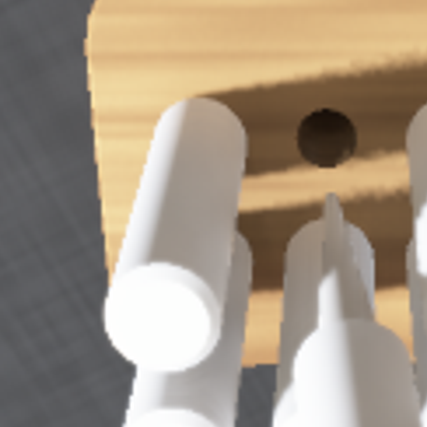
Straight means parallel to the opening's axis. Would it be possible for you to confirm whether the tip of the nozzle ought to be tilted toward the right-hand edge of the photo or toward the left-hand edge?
It ought to be tilted toward the right-hand edge.
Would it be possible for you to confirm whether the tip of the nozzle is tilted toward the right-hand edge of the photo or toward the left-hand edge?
It is tilted toward the left-hand edge.
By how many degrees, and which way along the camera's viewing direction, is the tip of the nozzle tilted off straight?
4° toward the camera
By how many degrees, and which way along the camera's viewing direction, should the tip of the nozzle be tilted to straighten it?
4° away from the camera
